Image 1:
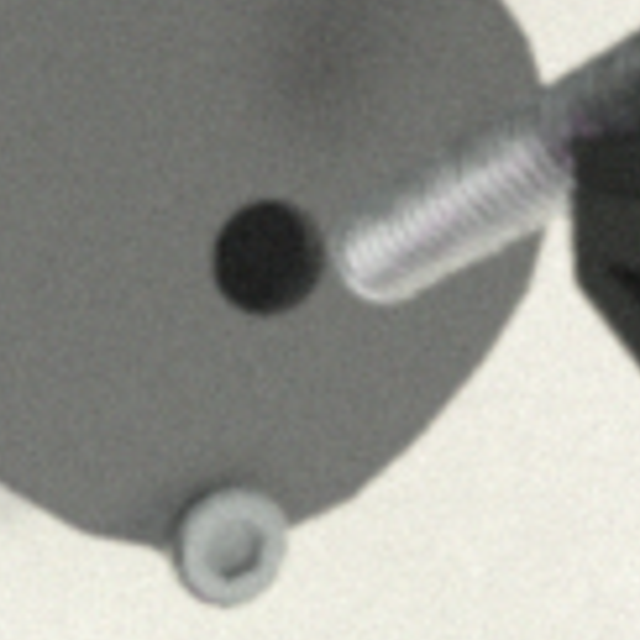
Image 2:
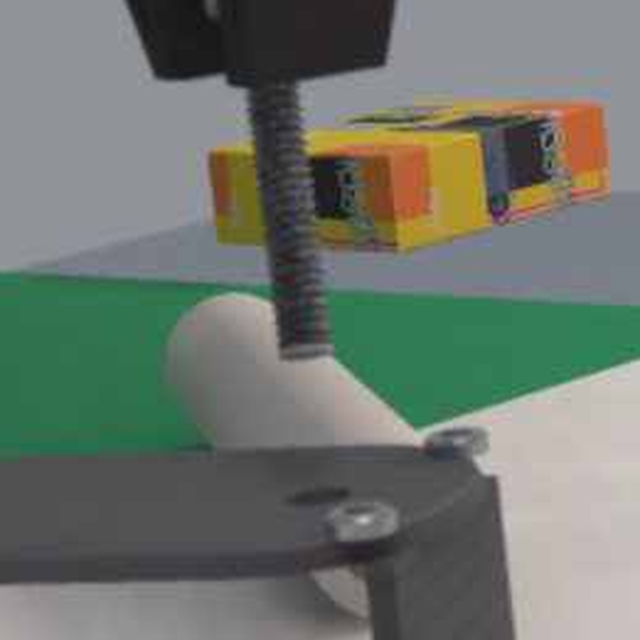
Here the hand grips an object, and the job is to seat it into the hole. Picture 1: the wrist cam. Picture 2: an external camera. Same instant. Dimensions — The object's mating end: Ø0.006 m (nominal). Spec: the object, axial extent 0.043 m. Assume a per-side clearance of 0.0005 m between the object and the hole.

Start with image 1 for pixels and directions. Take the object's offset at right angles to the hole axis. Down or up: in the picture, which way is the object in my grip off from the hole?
up
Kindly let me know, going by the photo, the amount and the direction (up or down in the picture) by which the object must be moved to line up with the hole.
Down, 1.6 mm
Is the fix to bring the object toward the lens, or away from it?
Toward the lens, 0.8 mm.
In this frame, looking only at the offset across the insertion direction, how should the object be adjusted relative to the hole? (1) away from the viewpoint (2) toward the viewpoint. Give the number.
2
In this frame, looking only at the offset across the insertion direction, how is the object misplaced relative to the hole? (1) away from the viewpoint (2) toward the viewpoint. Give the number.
1
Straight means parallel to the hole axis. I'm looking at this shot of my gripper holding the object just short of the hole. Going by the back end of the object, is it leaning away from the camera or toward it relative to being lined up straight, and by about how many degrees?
Away from the camera, 2.6°
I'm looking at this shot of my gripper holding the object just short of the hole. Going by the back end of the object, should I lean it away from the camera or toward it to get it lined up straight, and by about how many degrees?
Toward the camera, 2.6°
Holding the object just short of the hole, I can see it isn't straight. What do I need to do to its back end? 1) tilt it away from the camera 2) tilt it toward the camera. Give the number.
2
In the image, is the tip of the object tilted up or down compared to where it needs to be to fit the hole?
down
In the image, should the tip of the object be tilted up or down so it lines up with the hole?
up
